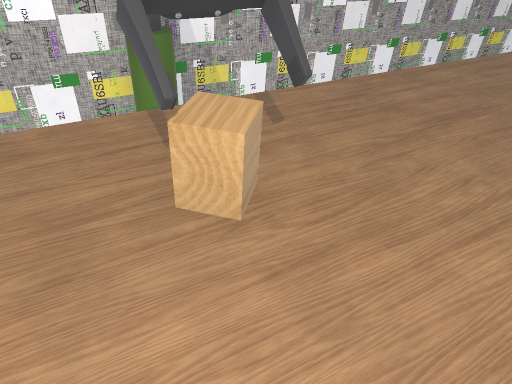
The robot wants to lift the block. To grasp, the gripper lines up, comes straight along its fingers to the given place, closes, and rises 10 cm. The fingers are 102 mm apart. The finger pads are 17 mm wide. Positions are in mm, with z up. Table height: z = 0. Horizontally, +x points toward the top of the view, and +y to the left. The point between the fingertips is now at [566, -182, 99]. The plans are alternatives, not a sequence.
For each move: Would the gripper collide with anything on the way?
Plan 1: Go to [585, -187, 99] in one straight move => No.
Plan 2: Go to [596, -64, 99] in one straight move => No.
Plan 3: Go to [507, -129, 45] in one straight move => Yes.
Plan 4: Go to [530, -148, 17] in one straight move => Yes.
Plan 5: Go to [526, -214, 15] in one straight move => Yes.
